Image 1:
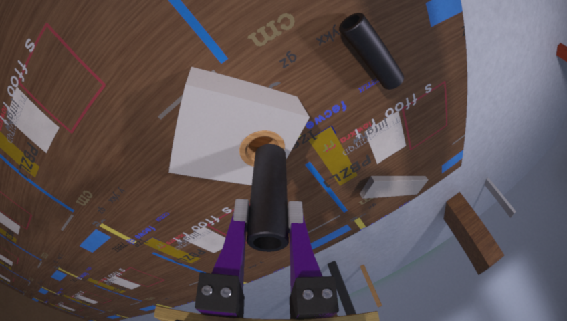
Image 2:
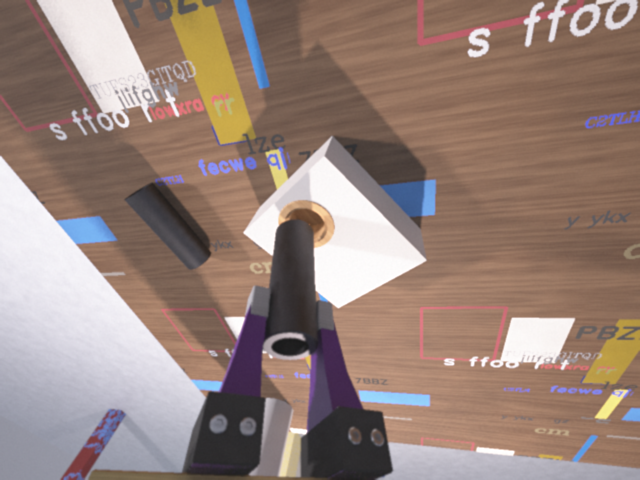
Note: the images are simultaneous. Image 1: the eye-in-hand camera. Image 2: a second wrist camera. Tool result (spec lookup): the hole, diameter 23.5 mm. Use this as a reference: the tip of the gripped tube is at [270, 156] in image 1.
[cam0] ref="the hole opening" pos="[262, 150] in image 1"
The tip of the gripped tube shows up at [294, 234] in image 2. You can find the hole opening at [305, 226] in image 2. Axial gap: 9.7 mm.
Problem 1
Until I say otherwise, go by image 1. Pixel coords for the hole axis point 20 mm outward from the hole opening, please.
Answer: [266, 168]
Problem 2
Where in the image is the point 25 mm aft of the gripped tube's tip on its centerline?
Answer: [269, 180]
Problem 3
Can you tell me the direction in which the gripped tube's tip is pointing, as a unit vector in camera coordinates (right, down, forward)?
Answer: [-0.04, -0.66, 0.75]
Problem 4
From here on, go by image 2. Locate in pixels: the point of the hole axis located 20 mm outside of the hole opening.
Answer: [298, 245]
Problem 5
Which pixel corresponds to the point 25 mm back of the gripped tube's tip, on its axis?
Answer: [293, 264]
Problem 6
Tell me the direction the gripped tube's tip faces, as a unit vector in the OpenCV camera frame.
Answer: [-0.04, -0.66, 0.75]
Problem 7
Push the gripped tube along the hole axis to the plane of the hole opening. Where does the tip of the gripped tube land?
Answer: [298, 225]
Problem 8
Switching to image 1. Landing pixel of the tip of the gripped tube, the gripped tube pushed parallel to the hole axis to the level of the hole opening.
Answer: [268, 147]
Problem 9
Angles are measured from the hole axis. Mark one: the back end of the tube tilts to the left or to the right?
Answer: left
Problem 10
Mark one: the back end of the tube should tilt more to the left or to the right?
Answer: right
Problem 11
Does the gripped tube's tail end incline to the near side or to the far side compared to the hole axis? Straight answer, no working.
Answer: Near side
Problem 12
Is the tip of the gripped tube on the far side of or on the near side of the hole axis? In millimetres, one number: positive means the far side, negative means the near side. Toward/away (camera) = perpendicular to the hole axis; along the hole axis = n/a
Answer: -0.9
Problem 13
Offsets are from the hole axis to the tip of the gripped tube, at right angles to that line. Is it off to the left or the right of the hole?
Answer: right
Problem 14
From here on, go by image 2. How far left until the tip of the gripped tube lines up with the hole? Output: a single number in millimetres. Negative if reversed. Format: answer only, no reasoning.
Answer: -4.6
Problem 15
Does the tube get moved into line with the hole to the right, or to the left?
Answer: right
